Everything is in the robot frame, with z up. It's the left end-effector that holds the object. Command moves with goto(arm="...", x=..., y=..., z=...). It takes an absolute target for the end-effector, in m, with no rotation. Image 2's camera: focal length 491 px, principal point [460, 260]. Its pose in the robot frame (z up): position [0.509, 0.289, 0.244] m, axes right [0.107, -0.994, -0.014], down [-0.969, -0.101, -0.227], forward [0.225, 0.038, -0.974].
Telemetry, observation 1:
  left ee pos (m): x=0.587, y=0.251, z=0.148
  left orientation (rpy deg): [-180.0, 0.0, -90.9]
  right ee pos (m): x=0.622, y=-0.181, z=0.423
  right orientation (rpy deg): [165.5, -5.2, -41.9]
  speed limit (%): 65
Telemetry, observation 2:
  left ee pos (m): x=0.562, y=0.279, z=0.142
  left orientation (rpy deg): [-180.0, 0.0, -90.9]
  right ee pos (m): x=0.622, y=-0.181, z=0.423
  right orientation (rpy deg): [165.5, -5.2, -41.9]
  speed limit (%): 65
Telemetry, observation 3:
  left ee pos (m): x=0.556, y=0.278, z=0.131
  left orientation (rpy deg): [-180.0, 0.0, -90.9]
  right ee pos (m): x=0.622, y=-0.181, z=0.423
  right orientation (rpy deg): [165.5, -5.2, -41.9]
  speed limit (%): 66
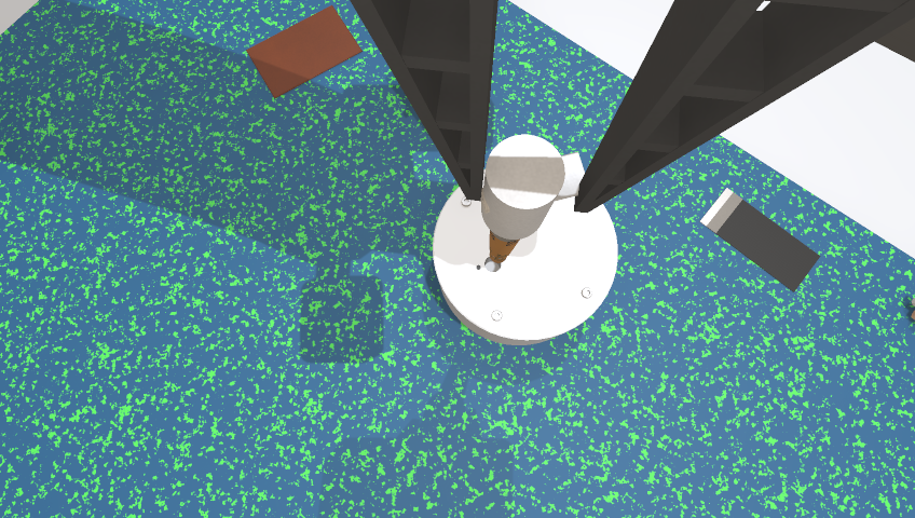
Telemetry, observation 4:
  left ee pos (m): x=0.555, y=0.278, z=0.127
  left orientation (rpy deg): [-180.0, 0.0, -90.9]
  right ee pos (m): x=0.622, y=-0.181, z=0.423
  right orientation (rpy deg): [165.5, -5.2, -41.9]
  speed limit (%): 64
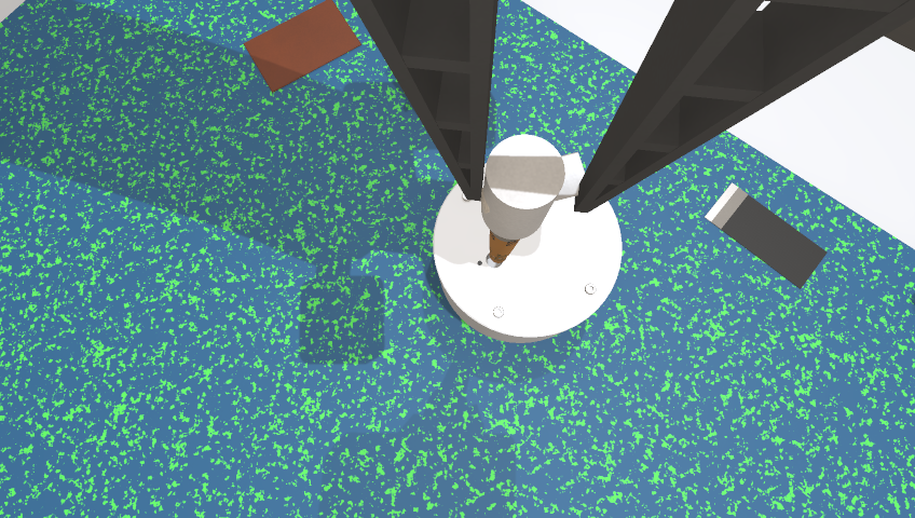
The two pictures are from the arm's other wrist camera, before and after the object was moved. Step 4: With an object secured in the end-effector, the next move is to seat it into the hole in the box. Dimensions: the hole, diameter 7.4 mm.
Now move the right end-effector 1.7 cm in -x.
goto(arm="right", x=0.605, y=-0.181, z=0.423)
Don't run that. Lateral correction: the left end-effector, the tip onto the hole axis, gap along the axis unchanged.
goto(arm="left", x=0.557, y=0.279, z=0.127)
